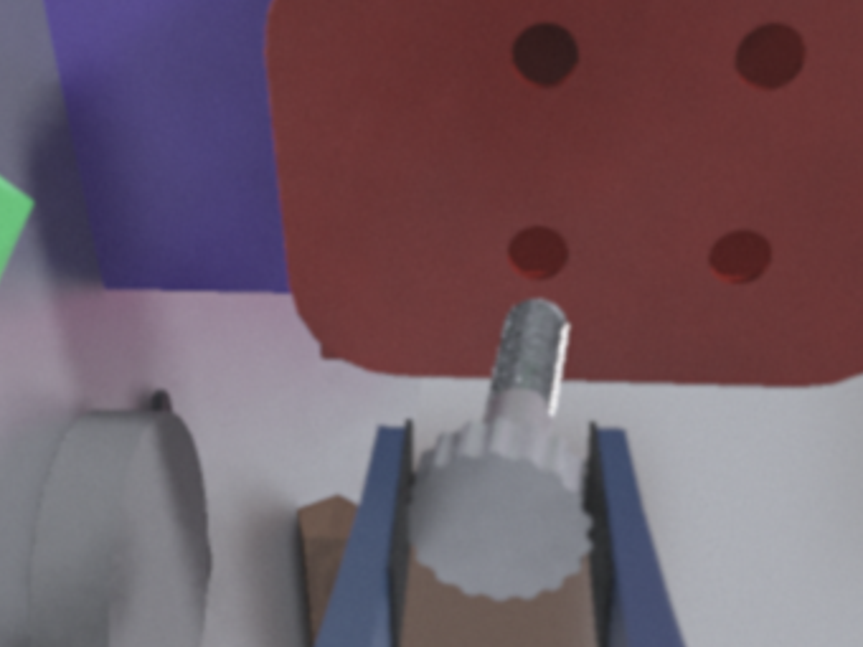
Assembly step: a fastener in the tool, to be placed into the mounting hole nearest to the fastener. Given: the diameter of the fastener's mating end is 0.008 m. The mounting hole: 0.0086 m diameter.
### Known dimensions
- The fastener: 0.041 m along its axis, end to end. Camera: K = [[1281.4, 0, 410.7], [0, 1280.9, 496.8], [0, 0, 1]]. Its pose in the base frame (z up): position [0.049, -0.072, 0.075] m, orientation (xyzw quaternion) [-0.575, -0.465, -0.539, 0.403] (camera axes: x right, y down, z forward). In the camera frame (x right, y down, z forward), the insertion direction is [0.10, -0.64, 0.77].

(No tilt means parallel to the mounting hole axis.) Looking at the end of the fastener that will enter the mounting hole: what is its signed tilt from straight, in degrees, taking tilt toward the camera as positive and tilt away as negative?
-2°
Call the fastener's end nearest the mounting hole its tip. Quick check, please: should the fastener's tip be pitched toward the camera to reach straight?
Yes
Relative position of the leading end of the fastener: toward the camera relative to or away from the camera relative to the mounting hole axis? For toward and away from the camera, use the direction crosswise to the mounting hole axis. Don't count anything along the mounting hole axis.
toward
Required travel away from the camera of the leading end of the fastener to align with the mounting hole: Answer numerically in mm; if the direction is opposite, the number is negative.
2
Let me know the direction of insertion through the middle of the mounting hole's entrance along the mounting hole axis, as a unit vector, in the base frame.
[-0.43, 0.90, 0.00]
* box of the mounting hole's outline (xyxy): [507, 226, 568, 280]
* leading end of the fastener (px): x=535, y=325
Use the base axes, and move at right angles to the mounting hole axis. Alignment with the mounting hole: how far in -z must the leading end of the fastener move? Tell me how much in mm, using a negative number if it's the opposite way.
0
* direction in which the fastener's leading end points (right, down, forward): [0.17, -0.61, 0.78]
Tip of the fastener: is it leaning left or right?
Right.
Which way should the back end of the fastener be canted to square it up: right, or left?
It should be canted right.
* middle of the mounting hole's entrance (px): x=537, y=253
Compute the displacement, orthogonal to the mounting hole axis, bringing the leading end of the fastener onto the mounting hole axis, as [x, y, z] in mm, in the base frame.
[2.1, 1.0, -0.2]
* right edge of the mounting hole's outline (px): x=568, y=254
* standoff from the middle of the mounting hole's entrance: 23 mm
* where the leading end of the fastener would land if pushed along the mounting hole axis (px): x=539, y=238
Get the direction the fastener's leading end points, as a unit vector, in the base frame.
[-0.40, 0.91, 0.08]
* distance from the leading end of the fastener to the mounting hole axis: 2 mm
